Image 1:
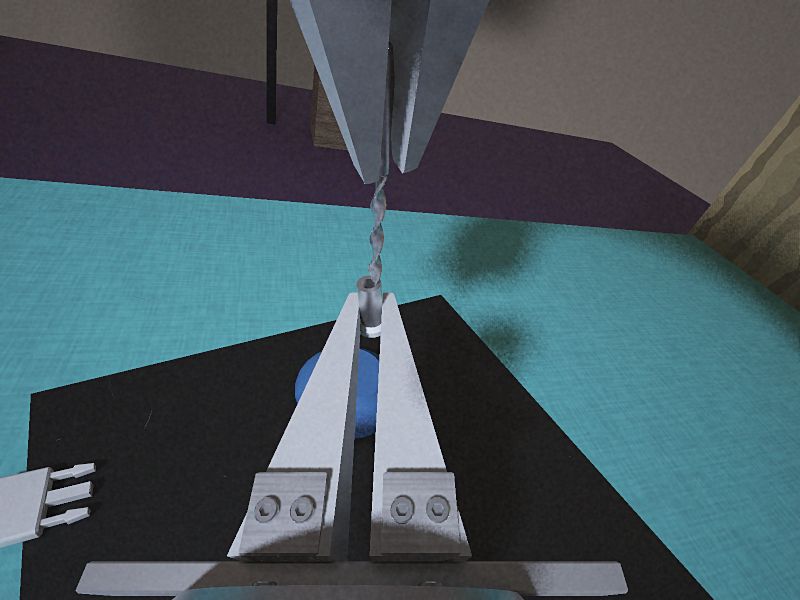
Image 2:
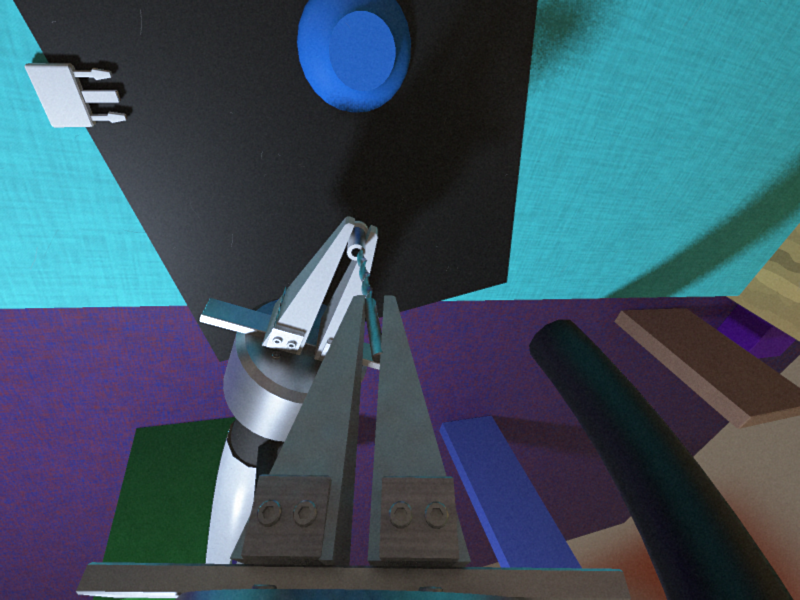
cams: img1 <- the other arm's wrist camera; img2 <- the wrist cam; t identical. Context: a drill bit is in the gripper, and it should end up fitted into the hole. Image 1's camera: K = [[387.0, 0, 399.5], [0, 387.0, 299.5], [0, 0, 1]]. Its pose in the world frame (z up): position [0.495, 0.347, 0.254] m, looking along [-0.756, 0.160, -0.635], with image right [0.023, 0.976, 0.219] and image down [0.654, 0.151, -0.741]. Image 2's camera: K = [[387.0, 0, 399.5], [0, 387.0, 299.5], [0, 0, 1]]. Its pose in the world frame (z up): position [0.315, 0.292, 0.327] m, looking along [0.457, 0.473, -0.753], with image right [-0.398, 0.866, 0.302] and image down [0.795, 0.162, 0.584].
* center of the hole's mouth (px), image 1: (368, 283)
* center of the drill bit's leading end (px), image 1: (374, 279)
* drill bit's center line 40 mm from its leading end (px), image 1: (380, 168)
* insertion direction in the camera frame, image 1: [0.00, 0.71, 0.71]
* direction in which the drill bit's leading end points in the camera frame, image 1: [-0.08, 0.73, 0.68]
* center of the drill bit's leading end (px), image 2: (361, 253)
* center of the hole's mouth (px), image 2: (356, 252)
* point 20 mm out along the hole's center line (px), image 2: (355, 275)
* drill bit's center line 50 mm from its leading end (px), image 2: (372, 320)
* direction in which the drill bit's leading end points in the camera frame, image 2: [-0.17, -0.59, 0.79]
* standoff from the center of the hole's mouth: 1.3 mm
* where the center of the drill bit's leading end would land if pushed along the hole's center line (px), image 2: (361, 252)
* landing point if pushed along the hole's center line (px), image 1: (374, 281)

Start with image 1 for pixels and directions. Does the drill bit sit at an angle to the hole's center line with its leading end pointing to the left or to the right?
left

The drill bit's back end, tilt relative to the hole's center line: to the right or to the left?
right

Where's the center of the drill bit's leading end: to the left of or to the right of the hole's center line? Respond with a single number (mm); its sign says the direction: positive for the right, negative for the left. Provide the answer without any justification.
2.0

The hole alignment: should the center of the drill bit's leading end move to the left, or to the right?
left

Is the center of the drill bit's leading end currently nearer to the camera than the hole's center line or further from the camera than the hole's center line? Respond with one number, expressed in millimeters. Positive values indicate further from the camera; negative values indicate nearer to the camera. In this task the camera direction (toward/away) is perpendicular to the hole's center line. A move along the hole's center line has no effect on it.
0.7

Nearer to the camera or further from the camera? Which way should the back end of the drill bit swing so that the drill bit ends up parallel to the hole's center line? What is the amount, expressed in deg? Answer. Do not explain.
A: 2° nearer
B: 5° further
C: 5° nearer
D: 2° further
A

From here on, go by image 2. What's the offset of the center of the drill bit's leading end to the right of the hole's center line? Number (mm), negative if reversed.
2.1

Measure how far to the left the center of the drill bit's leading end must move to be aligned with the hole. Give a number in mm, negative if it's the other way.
2.1
